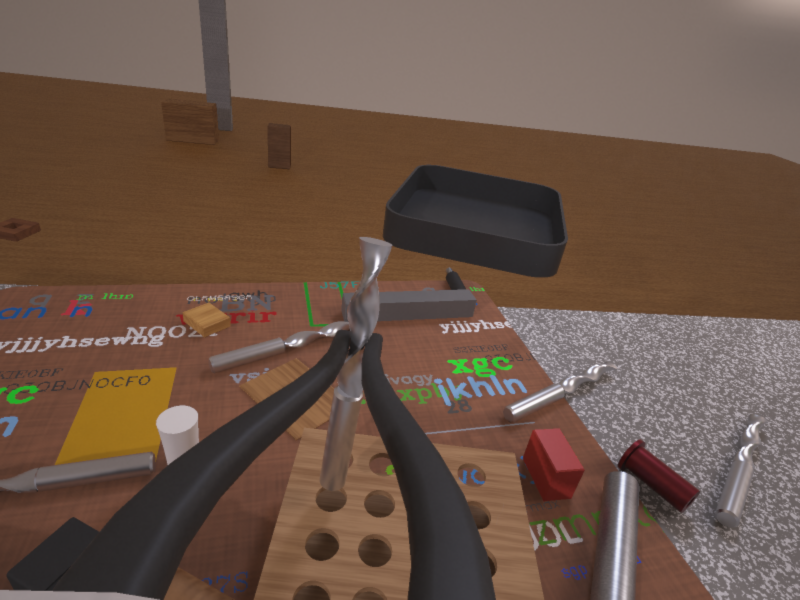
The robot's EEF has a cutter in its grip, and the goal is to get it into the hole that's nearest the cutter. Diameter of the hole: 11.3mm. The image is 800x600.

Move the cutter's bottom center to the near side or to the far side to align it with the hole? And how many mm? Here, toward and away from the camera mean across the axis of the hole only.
Near side, 0.1 mm
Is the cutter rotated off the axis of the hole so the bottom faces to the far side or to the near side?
Near side
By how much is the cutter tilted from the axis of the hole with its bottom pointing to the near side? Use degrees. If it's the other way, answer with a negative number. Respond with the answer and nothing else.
4
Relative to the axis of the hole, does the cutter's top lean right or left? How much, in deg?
Right, 4°
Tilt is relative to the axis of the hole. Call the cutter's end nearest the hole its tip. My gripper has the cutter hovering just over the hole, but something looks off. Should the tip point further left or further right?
Further right.
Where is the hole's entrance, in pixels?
(331,497)
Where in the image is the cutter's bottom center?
(332,481)
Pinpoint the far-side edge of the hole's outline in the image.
(332,484)
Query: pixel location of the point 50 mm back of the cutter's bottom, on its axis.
(353,365)
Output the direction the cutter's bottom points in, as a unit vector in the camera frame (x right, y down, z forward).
[-0.19, 0.87, 0.45]
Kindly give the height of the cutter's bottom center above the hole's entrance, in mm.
8.6 mm
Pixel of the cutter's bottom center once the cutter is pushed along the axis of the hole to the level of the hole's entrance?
(331,497)
